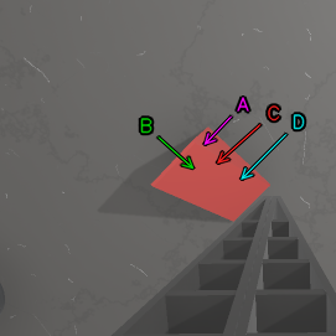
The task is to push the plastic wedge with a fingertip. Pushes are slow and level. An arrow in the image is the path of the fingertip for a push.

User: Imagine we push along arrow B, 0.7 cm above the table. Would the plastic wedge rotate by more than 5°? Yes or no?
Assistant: Yes
